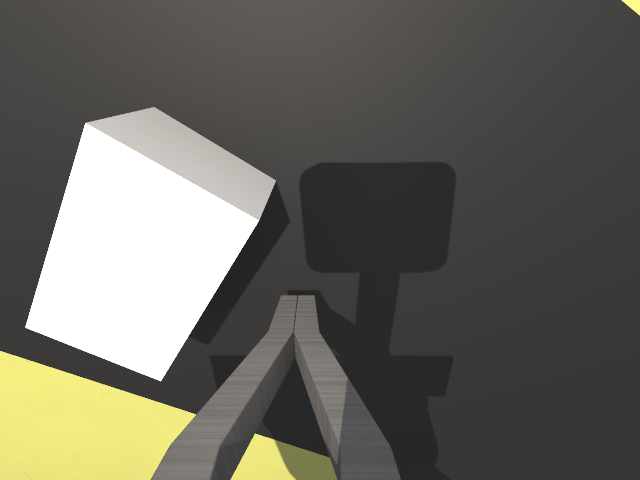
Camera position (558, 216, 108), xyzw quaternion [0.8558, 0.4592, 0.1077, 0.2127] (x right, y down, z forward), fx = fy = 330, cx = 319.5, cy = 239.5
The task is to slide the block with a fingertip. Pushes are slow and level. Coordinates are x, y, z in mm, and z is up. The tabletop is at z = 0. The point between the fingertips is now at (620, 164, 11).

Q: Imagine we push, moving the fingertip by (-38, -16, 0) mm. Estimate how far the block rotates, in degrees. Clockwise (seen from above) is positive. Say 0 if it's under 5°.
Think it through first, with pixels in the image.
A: The push goes from (298, 308) to (197, 255).
In the image, it goes mostly left.
The center of mass is at (157, 249). Projected to the push's height, it's at (165, 241).
The push's line passes through the center of mass.
Pushing left, through the center of mass, slides it with almost no turn.
Answer: 0
